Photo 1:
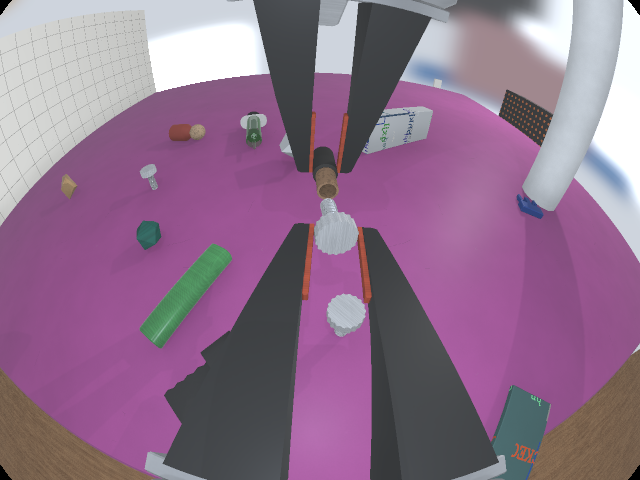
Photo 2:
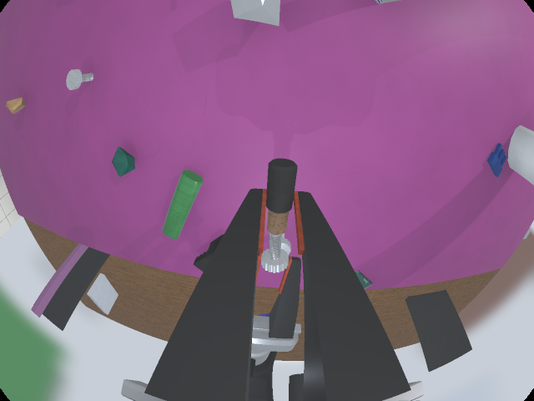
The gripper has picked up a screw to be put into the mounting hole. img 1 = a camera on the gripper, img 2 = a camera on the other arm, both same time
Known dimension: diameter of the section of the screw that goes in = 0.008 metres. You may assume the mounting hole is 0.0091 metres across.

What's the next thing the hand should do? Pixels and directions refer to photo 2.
Swing the screw's rear end 4° left and 5° to the far side, pivoting on its tip. Shift the screw 0.6 mm right and 3.8 mm to the near side. Then push it straight in.
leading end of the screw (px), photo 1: (327, 204)
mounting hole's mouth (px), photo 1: (327, 191)
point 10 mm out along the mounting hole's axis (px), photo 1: (329, 202)
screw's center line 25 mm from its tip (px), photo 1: (336, 236)
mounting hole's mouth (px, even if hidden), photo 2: (276, 228)
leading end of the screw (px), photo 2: (275, 232)
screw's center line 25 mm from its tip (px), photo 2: (274, 261)
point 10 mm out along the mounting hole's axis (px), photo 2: (275, 240)
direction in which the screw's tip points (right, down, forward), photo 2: [-0.01, -0.90, -0.44]
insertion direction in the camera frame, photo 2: [0.05, -0.85, -0.52]
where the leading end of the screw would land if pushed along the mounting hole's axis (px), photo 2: (276, 224)
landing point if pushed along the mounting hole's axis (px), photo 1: (326, 197)

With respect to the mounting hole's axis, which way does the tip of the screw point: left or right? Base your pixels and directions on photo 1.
left

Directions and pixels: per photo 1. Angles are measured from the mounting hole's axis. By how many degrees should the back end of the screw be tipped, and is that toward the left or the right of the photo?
5°, toward the left.
